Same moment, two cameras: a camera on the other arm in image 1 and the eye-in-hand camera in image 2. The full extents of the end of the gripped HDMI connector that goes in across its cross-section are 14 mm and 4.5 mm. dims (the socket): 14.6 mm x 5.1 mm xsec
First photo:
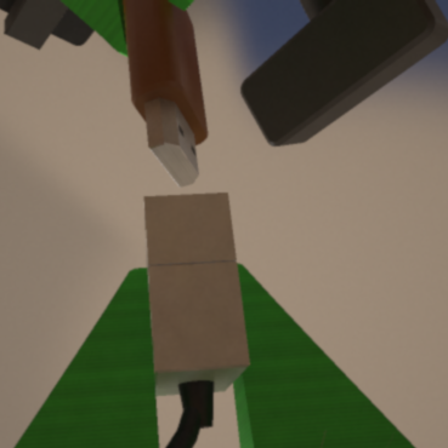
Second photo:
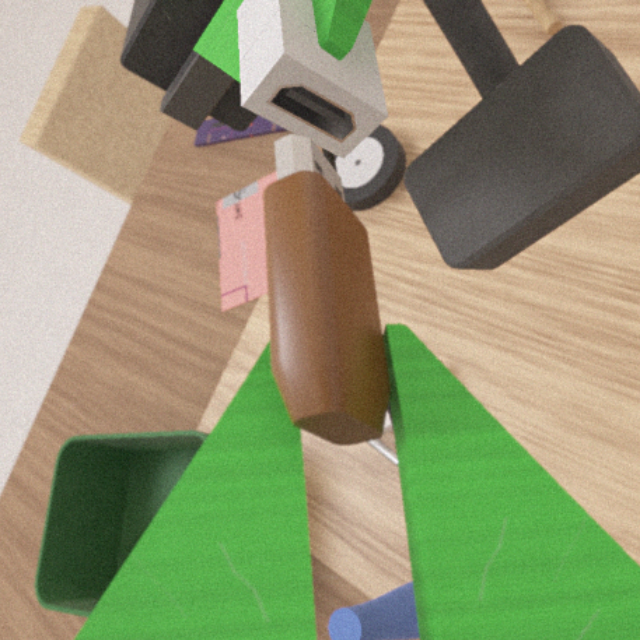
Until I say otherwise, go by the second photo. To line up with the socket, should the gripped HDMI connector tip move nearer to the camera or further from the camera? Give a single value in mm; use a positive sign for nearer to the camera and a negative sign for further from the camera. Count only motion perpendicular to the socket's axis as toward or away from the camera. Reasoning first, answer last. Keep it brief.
The second photo: tip at (312, 163), socket at (316, 111)
The first photo: tip at (177, 166), socket at (181, 228)
Let g be the gap along the axis, d the offset away from the second photo's camera, and s the offset to the right in the second photo
s ≈ -1.6 mm
In the second photo it looks 7.1 mm out along the axis: 0.67 g + 0.74 d + 0.01 s = 7.1
In the first photo it looks 10.5 mm out along the axis: 0.9 g + 0.33 d + 0.29 s = 10.5
Solving: g = 13.0 mm, d = -2.1 mm
=> -2.1
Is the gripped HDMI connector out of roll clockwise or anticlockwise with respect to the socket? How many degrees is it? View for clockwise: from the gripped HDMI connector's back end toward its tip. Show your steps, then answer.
Across its tip, its midline runs from (299, 169) to (326, 157)
Matched to the socket, that would run from (303, 172) to (322, 154)
So it's rolled about 23° clockwise
=> 23° clockwise
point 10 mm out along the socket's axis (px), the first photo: (176, 172)
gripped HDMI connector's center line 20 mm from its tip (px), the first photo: (166, 71)
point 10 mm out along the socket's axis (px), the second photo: (322, 157)
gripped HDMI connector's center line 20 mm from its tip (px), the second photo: (324, 278)
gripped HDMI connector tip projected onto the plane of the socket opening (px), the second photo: (305, 102)
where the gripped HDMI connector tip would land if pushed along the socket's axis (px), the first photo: (183, 235)
